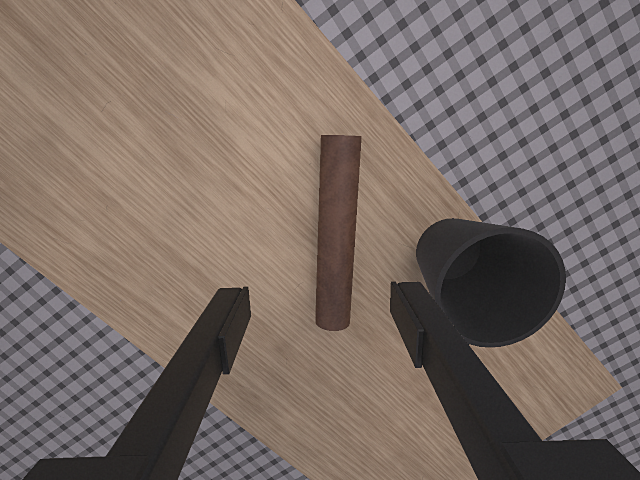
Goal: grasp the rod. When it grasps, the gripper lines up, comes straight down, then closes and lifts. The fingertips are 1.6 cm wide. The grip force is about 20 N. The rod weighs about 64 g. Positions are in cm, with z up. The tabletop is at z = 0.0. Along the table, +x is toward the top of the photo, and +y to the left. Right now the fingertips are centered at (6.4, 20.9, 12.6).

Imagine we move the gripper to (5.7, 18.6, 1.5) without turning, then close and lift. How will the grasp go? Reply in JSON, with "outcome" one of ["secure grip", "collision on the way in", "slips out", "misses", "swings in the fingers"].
{"outcome": "secure grip"}

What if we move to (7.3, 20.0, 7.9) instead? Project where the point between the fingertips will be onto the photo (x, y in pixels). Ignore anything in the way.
(334, 248)

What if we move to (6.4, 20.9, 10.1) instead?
(319, 278)
